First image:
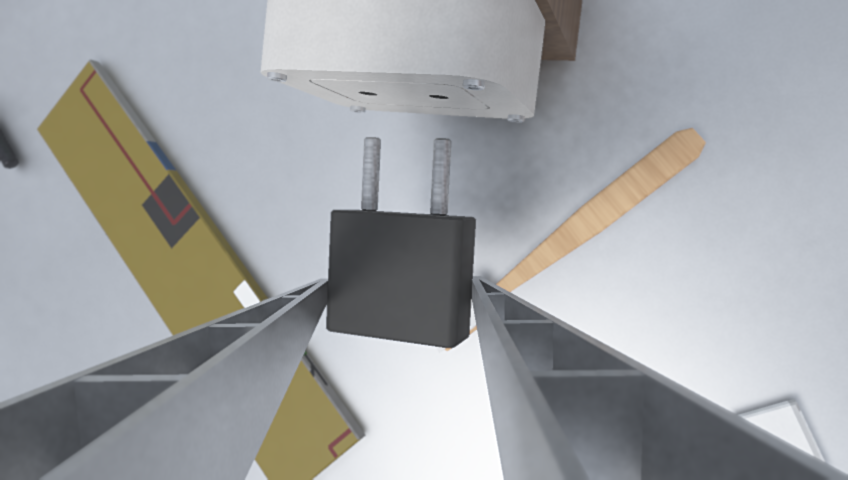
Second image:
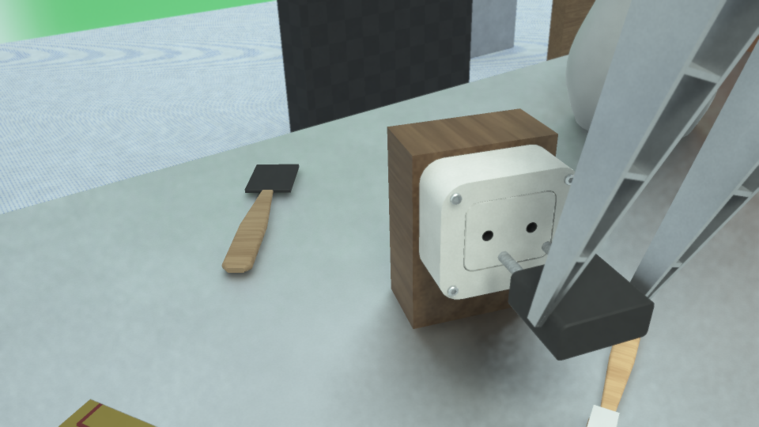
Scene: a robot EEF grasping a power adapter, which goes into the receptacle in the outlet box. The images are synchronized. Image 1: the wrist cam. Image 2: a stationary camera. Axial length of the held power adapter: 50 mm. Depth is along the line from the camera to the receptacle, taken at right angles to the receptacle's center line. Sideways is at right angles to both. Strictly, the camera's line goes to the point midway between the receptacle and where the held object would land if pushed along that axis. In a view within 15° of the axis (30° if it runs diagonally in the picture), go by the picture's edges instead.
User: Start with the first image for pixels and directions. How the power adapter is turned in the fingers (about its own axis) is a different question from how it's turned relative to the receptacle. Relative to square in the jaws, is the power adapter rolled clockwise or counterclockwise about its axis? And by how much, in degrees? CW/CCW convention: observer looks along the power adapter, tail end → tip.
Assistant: counterclockwise, 19°
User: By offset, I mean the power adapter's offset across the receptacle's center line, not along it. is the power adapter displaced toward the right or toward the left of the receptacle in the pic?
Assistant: toward the right
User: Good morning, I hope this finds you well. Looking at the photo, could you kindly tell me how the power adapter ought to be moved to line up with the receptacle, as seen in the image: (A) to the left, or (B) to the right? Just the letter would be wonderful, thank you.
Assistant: A
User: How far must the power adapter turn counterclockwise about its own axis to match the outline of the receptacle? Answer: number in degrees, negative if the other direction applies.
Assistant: 0
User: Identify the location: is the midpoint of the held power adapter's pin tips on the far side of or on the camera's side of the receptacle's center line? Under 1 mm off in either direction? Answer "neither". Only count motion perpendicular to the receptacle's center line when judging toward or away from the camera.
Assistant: far side
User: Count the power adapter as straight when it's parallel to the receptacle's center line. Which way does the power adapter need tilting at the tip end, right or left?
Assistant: Right
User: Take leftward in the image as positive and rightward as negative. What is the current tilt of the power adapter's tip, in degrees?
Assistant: 3°
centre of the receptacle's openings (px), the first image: [402, 95]
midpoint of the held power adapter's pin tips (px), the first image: [406, 138]
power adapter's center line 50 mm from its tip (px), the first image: [397, 334]
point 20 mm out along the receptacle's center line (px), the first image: [393, 176]
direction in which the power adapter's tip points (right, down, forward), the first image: [0.05, -1.00, -0.06]
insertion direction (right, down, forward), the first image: [0.11, -0.99, -0.05]
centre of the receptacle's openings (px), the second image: [509, 231]
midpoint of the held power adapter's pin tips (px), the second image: [524, 250]
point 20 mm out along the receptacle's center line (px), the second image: [535, 257]
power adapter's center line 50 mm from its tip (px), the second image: [606, 332]
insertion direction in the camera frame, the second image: [-0.29, -0.46, 0.84]
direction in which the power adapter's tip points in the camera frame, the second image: [-0.34, -0.47, 0.81]
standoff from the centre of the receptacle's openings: 10.1 mm
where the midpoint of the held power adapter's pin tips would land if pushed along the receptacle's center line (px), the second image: [512, 237]
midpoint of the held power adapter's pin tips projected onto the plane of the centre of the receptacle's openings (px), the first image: [411, 97]
